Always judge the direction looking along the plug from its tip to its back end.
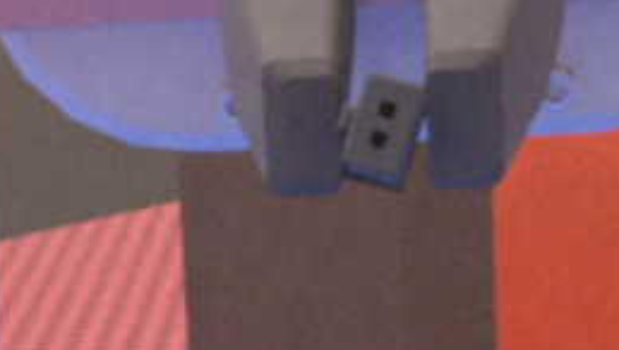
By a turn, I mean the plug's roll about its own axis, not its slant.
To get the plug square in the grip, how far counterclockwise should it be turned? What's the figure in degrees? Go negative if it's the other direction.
19
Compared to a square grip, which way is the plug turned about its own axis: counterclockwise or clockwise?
clockwise
